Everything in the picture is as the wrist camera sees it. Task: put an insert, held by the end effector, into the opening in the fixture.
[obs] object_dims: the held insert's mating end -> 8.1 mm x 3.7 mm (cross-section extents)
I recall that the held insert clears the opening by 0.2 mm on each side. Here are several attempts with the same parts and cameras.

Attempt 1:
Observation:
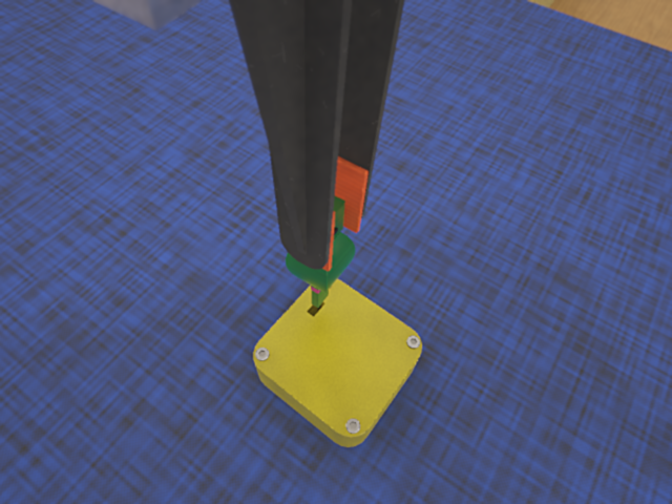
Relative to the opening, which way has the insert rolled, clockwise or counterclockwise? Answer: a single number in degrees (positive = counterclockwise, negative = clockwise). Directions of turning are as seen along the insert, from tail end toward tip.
4
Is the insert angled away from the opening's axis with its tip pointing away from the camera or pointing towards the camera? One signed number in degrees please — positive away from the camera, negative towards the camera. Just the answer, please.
-6
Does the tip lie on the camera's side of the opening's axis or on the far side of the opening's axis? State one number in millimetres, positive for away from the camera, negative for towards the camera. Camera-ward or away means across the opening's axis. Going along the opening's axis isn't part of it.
-1
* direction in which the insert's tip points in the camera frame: [-0.04, 0.64, 0.77]
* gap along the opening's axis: 9 mm

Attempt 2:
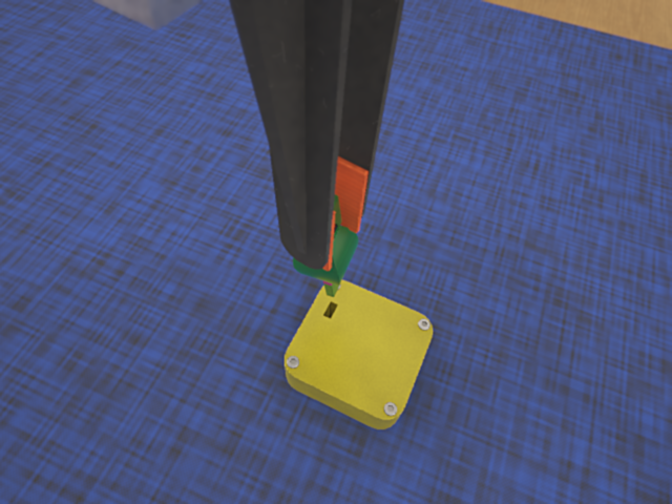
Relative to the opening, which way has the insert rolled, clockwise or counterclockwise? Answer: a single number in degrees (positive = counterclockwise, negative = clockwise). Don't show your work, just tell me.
3
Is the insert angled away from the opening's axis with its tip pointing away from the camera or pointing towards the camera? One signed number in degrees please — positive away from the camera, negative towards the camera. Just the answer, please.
0
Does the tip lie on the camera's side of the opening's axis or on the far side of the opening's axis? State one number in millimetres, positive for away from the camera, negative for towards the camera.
-2
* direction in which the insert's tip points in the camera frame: [0.10, 0.55, 0.83]
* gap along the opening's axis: 25 mm

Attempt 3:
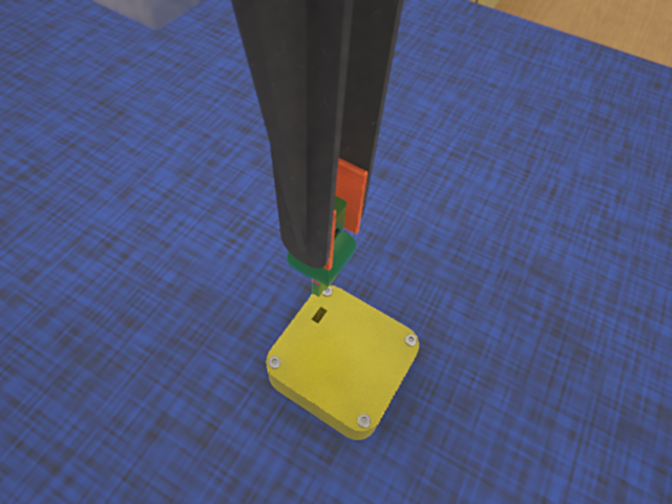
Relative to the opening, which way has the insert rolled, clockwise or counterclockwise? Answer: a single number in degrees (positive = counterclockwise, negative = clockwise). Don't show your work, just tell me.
0
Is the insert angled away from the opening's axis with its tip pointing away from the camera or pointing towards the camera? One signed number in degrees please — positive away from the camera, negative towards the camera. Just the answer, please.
0
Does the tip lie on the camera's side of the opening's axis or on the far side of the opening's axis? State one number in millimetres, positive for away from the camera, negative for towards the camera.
0
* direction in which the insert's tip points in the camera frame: [-0.05, 0.54, 0.84]
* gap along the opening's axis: 27 mm

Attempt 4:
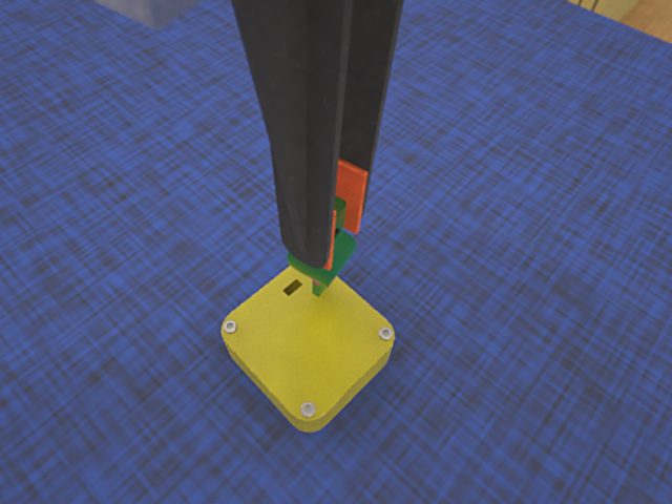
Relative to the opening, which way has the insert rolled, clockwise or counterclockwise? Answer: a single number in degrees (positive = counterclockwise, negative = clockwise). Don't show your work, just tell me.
13
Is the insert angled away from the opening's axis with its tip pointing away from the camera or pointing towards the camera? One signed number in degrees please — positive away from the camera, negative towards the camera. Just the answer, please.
1
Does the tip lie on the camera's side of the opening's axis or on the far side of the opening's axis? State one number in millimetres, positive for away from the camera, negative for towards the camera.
-2
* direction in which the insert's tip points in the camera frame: [-0.05, 0.54, 0.84]
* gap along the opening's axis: 1 mm

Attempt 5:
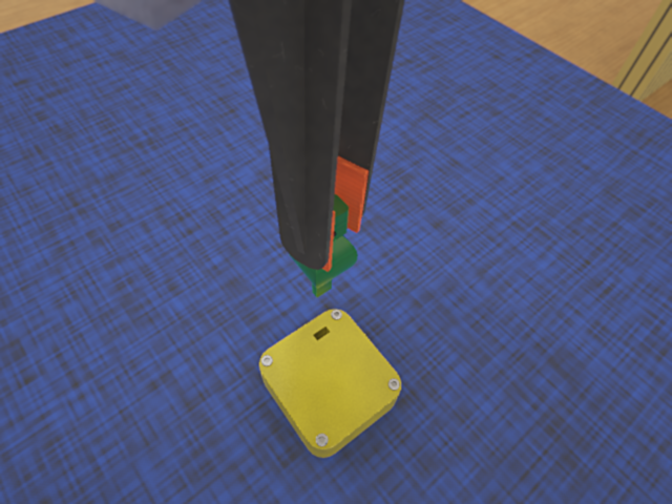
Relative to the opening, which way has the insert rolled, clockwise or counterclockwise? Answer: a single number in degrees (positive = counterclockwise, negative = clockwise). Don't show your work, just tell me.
0
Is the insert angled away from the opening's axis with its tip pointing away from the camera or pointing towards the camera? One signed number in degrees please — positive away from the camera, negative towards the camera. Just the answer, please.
0
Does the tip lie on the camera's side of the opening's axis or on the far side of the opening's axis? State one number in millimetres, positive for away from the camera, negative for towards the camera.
-2
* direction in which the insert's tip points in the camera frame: [-0.03, 0.56, 0.83]
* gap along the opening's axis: 49 mm

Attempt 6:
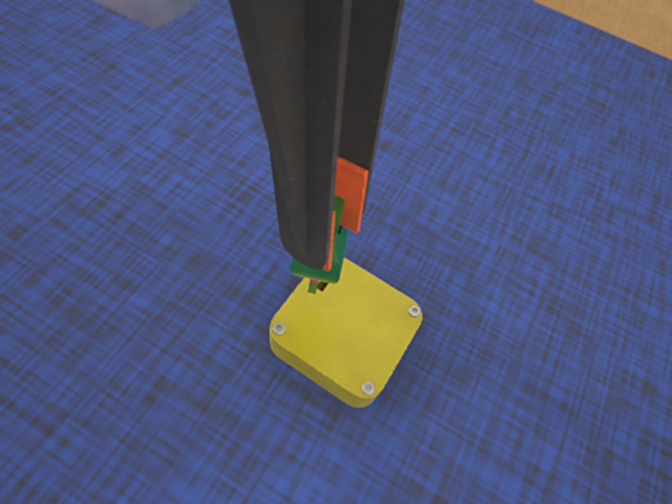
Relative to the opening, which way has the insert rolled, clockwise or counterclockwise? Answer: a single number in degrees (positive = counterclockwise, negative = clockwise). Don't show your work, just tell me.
22
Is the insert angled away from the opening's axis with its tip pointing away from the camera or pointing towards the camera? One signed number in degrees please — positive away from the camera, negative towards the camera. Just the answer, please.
-1
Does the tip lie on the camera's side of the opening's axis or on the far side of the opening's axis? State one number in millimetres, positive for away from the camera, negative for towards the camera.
-10
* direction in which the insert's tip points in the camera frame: [-0.13, 0.51, 0.85]
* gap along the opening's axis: 17 mm

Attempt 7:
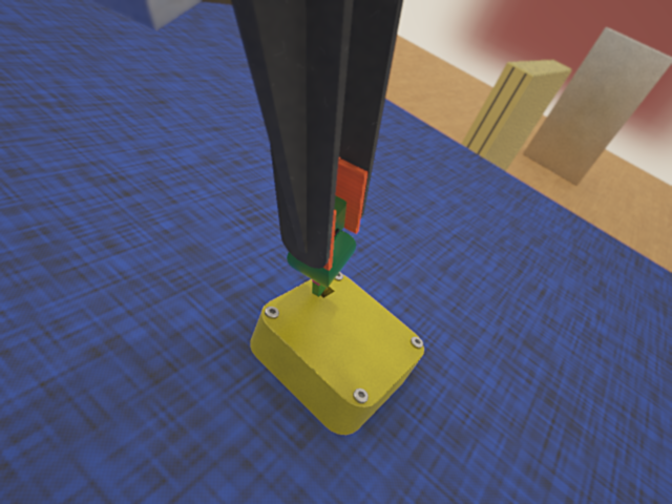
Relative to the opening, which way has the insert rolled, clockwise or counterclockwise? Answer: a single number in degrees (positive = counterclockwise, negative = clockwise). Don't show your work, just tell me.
11
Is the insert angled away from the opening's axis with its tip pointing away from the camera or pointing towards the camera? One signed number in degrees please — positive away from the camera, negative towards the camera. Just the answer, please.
24
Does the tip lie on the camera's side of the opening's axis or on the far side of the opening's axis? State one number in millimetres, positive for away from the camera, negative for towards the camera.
-2
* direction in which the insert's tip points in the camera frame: [-0.05, 0.54, 0.84]
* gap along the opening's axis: 2 mm
